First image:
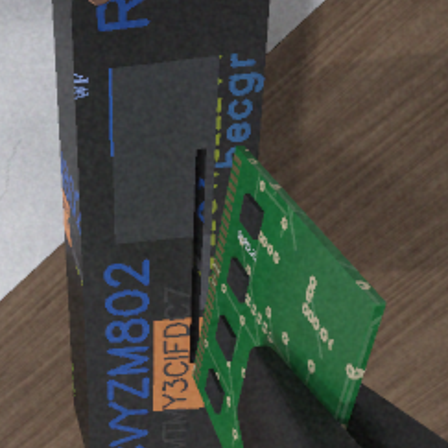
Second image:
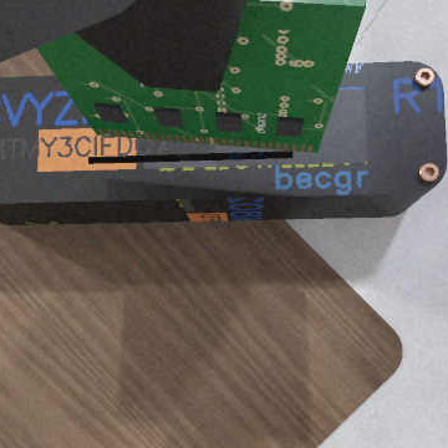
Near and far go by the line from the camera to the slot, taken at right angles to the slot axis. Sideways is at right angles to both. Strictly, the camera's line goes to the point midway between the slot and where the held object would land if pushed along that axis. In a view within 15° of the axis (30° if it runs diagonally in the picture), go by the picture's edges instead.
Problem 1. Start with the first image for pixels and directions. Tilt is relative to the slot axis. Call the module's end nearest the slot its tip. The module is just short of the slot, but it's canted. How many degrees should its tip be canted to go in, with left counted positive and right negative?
+2.0°

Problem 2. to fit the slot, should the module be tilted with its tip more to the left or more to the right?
left

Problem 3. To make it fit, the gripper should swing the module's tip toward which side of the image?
Left

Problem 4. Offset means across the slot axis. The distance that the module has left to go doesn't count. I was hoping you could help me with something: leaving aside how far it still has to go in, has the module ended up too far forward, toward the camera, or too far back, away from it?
forward

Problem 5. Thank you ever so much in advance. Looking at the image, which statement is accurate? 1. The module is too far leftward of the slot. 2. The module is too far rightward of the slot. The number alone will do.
2

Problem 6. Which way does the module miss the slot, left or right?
right

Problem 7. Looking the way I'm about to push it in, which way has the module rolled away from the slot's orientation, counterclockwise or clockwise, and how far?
Clockwise, 6.6°.

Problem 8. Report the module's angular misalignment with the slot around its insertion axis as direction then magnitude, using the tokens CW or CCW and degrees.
CW 6.6
